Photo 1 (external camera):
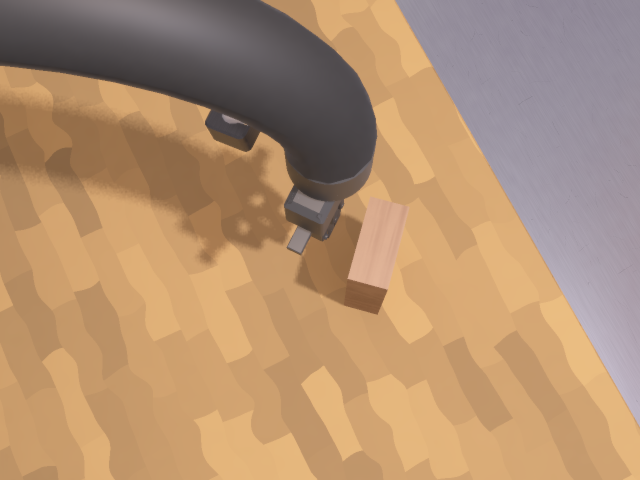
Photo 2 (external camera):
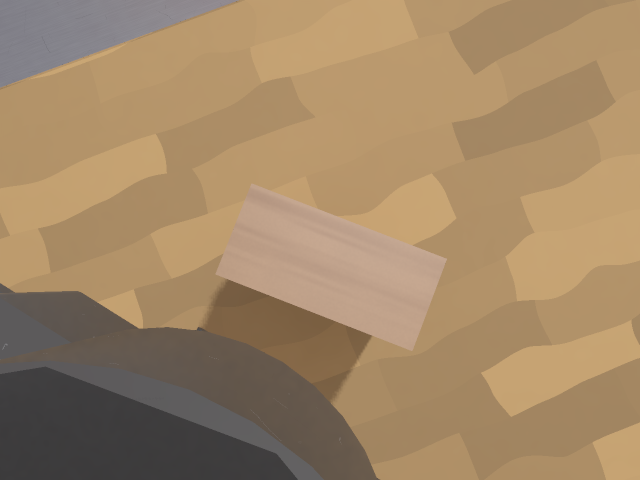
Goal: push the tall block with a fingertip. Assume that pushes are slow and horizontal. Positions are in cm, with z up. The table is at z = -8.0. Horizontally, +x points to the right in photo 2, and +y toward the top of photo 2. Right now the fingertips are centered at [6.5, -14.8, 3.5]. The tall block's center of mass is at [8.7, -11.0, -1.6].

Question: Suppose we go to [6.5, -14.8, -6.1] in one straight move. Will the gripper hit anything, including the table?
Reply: No
